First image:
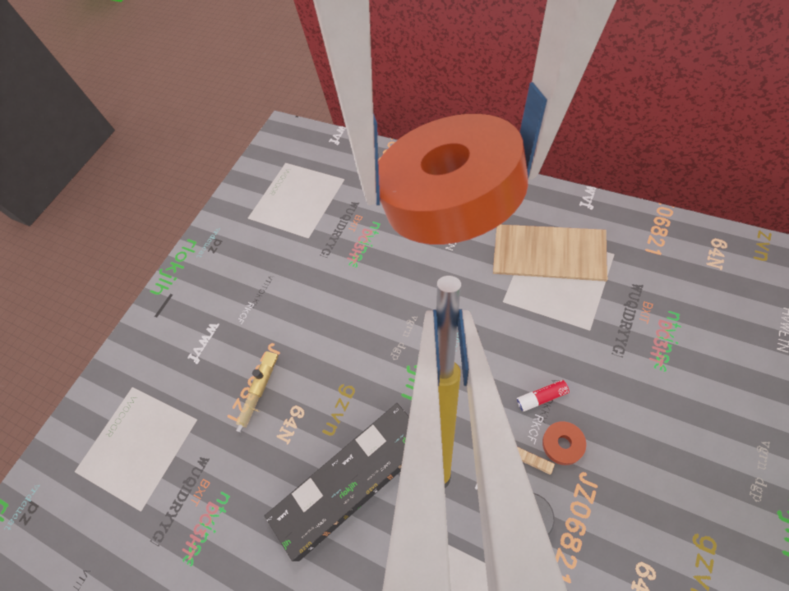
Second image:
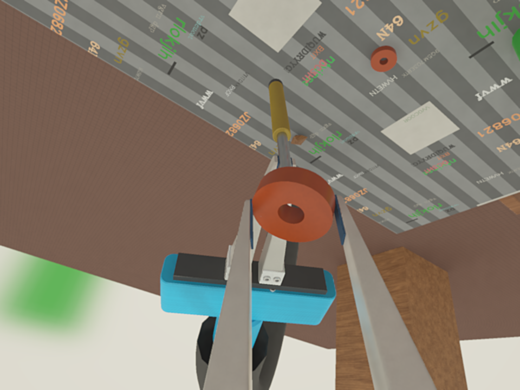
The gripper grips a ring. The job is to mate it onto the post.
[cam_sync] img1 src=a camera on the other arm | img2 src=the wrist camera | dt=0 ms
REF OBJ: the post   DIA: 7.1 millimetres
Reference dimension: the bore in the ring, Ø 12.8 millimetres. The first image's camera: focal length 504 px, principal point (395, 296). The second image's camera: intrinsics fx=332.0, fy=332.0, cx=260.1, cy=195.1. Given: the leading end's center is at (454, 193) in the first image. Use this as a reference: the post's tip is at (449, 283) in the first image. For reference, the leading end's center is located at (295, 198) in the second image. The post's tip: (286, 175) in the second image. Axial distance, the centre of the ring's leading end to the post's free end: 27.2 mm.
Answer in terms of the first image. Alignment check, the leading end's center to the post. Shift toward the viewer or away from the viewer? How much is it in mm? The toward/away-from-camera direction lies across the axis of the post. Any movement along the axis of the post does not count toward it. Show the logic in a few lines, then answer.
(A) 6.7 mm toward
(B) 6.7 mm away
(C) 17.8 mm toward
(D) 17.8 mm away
The first image: leading end at (454, 193), post at (449, 283)
The second image: leading end at (295, 198), post at (286, 175)
Let g be the gap along the axis, d the offset away from the first image's camera, and s the offset to the right in the first image
s ≈ 0.1 mm
In the first image it looks 24.3 mm out along the axis: 0.73 g + 0.69 d = 24.3
In the second image it looks 11.7 mm out along the axis: 0.61 g - 0.72 d + 0.34 s = 11.7
Solving: g = 27.0 mm, d = 6.7 mm
=> A
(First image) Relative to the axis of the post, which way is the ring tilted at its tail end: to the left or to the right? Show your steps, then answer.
Leading end at (454, 193)
10 mm back along its center line: (446, 163)
If it were straight, that would be at (456, 160)
The difference has a component of 10.4 px to the left
At about 3.94 px/mm, that's 10.4 / 3.94 = 2.6 mm
Its tail end leans asin(2.6 / 10) = 15° that way, so its leading end points to the right
=> Left
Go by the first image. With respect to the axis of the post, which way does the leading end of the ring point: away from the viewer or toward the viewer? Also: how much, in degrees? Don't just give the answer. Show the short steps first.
If it were straight, the ring would be seen about 57° from end-on
It's seen about 52° from end-on
Its tail end leans 57 - 52 = 5° toward the viewer, so its leading end points away from the viewer
=> Away, 5 degrees
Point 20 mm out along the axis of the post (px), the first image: (452, 230)
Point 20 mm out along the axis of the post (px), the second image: (289, 198)
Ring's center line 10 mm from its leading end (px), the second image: (291, 211)
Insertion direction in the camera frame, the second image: [-0.02, -0.65, 0.76]
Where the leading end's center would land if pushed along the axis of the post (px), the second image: (291, 166)
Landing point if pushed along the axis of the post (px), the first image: (450, 269)
